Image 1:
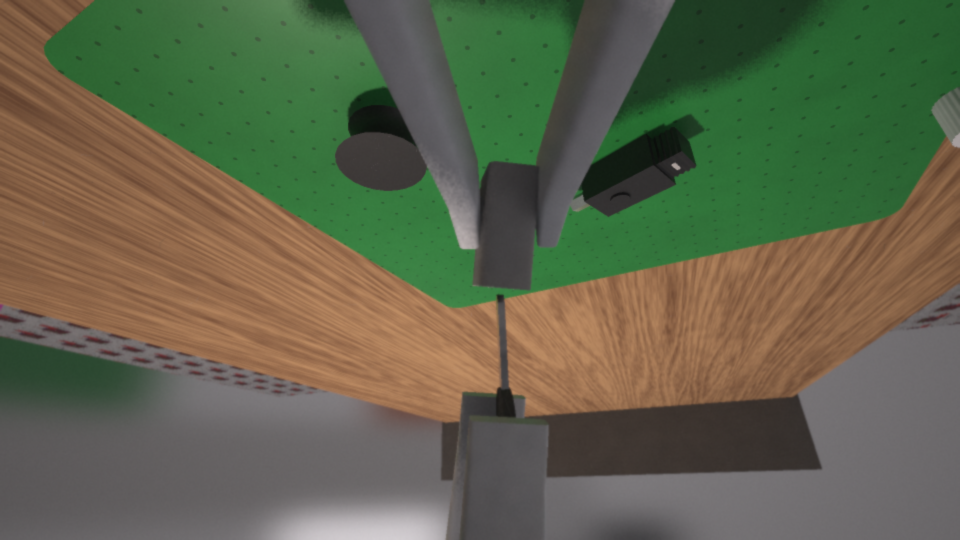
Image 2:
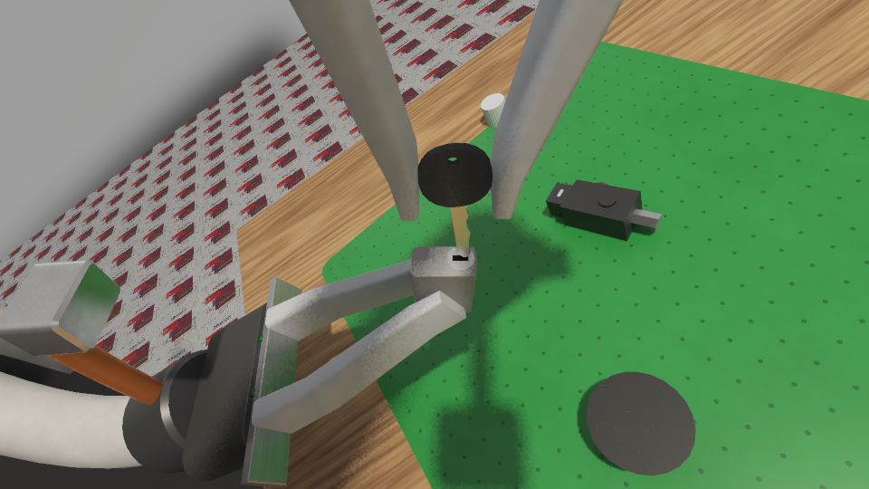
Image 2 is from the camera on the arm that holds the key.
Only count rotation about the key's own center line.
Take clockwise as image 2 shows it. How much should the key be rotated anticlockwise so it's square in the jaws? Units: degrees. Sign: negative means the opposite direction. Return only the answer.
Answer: -1
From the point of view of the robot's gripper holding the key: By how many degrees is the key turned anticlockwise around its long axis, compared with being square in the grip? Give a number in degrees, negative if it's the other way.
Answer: +1
